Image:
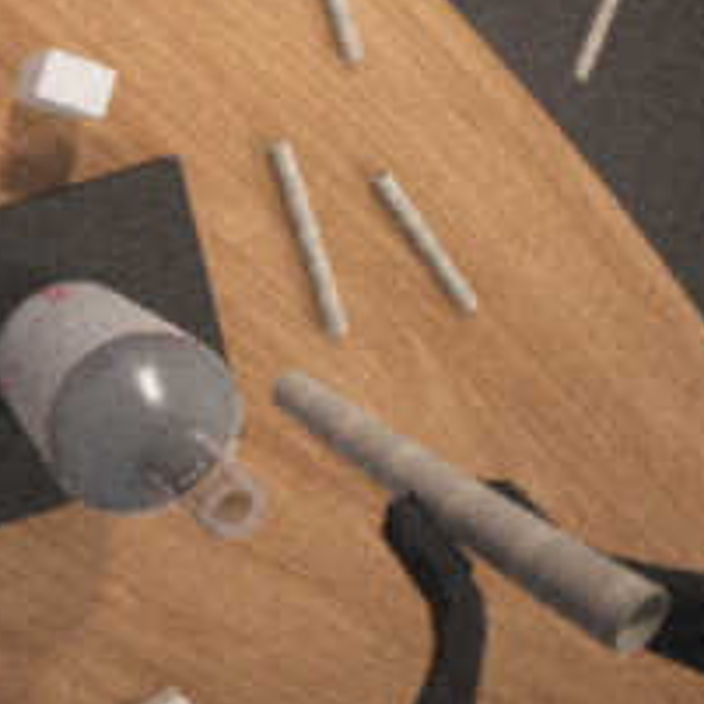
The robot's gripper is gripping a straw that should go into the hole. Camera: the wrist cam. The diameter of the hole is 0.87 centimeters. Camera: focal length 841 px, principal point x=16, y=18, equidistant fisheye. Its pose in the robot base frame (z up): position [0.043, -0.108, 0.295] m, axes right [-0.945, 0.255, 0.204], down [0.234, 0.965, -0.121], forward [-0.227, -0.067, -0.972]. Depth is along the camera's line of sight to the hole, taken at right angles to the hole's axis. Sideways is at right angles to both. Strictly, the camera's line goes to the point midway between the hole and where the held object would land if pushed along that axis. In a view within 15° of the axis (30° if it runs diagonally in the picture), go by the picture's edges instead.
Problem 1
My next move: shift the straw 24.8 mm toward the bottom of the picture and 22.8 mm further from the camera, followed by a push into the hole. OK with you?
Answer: Not yet. Swing the straw's back end 3.9° toward the top of the picture, pivoting on its tip. Then make that move, and slide it straight in.
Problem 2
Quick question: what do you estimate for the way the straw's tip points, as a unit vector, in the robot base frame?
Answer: [-0.06, -0.02, -1.00]
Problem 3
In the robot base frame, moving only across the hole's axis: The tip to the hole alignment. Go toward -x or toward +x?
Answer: +x
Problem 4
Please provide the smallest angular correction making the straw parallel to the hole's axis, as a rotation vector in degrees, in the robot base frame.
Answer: [1, -4, 0]
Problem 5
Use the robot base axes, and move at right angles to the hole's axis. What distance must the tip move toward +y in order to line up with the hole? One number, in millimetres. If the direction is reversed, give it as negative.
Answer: 32.8
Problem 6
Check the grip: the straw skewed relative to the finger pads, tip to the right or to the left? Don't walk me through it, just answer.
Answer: Left
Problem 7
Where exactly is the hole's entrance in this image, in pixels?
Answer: x=234, y=508
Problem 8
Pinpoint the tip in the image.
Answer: x=290, y=390
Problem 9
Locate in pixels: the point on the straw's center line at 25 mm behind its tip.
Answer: x=361, y=440
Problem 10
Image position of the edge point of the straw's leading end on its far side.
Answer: x=304, y=401
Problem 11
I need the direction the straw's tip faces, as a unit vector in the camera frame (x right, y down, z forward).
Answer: [-0.15, 0.08, 0.99]
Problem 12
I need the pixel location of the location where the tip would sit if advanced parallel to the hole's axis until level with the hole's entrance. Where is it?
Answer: x=238, y=361
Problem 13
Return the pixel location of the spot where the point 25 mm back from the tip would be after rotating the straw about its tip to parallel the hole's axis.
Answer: x=369, y=432
